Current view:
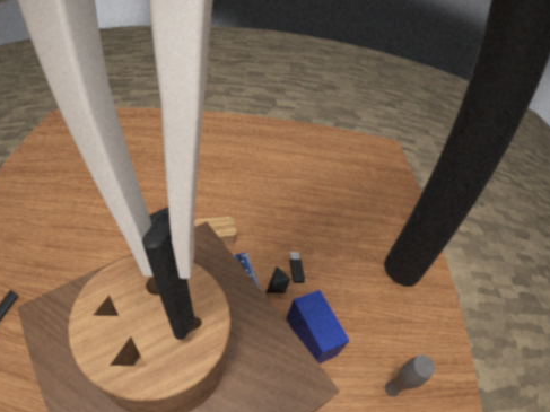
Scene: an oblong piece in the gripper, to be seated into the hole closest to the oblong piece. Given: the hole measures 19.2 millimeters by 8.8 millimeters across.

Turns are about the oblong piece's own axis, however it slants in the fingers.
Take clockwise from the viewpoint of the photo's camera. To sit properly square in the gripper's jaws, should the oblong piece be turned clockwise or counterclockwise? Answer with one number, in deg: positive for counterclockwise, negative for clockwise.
19
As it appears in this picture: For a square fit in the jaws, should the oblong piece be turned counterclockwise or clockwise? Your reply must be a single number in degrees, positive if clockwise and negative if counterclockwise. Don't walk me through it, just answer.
-19
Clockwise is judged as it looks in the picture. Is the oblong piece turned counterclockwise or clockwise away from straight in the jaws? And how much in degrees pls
Clockwise, 19°
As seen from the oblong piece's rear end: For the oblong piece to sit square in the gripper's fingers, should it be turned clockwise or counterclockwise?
Counterclockwise
